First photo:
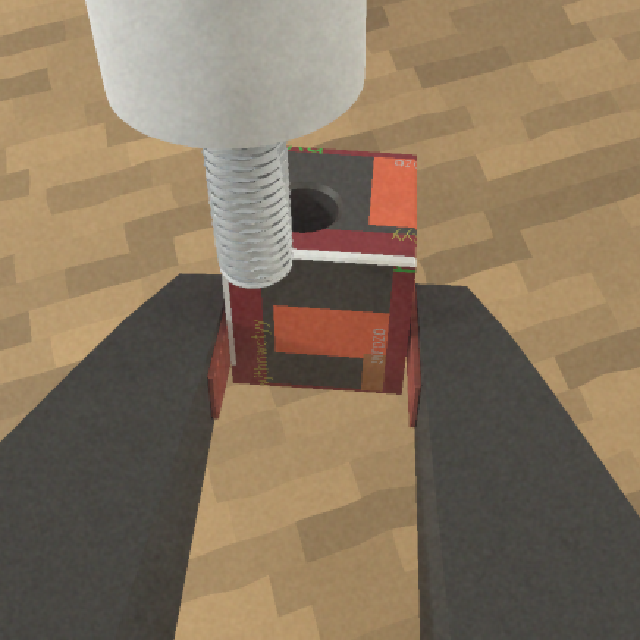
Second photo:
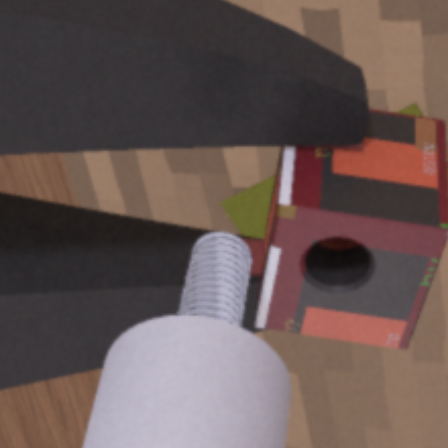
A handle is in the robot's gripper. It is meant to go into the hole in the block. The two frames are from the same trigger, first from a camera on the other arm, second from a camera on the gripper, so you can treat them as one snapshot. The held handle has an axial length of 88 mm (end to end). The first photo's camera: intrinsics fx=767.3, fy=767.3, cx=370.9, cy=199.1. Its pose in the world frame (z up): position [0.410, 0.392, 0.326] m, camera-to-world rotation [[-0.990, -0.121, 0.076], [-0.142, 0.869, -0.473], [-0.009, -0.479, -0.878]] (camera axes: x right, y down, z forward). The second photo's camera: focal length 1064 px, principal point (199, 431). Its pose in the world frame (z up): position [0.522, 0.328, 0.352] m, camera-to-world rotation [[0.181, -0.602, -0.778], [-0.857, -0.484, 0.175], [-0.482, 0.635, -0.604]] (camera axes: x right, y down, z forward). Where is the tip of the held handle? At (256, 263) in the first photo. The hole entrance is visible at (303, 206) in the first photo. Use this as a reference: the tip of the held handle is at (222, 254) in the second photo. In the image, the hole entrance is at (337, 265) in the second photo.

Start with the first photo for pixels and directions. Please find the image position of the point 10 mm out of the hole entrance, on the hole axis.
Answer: (302, 140)

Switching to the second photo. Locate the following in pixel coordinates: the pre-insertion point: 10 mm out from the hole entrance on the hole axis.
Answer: (334, 317)

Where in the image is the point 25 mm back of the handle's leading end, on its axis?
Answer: (195, 394)

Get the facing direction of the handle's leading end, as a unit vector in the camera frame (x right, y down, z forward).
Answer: [0.14, -0.76, 0.64]

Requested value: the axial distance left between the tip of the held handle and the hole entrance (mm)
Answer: 4.7 mm

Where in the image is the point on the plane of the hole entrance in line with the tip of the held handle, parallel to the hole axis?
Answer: (225, 231)

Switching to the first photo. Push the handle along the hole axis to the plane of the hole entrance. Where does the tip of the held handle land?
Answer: (258, 294)

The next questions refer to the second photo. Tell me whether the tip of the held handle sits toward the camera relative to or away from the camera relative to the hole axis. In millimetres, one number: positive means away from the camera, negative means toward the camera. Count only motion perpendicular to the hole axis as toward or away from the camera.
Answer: -4.4

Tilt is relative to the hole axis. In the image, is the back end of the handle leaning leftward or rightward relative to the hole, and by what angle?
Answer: Leftward, 2°

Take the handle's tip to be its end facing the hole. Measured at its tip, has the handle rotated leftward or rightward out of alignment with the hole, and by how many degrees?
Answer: Rightward, 2°
